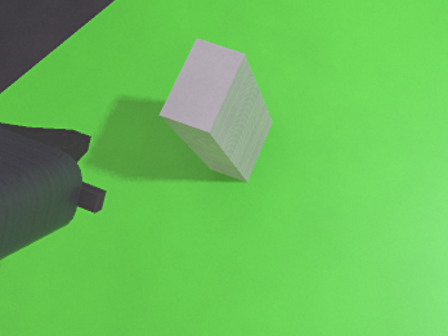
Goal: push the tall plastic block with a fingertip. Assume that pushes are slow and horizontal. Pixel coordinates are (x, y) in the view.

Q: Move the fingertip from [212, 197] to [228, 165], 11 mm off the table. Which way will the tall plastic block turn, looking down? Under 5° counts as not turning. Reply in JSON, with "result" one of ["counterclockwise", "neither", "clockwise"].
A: {"result": "neither"}
